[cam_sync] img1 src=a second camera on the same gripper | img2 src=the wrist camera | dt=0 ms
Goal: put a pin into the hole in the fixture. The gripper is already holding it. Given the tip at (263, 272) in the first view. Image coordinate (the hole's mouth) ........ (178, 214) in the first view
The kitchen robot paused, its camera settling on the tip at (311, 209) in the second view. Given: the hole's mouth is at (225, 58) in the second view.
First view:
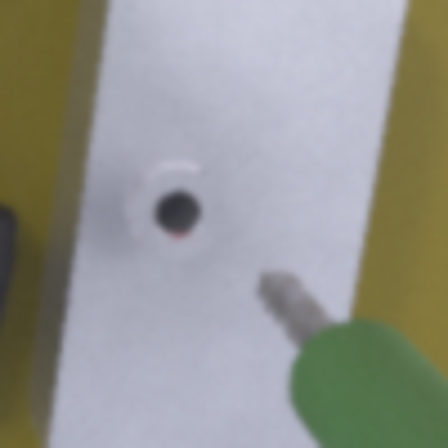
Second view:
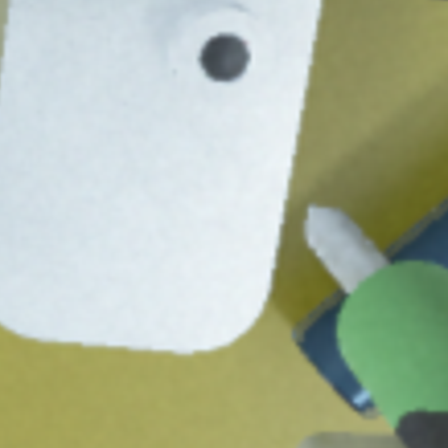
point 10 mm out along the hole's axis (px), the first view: (193, 232)
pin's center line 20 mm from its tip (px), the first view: (315, 334)
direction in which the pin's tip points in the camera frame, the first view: [0.00, -0.27, 0.96]
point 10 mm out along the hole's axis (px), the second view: (242, 79)
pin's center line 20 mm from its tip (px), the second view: (366, 276)
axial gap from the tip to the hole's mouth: 0.044 m
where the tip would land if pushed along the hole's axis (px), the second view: (223, 92)
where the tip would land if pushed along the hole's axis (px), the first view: (179, 181)

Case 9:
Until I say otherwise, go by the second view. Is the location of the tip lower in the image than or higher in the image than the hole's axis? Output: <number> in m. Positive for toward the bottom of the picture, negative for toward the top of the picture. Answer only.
+0.004

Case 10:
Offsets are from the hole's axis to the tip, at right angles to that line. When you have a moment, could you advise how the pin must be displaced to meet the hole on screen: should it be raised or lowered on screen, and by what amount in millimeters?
Raised, 4 mm

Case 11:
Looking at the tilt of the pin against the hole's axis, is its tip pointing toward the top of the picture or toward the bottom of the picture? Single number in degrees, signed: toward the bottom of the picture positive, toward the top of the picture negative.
+2

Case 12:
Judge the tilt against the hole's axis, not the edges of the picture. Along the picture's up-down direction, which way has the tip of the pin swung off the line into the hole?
Downward
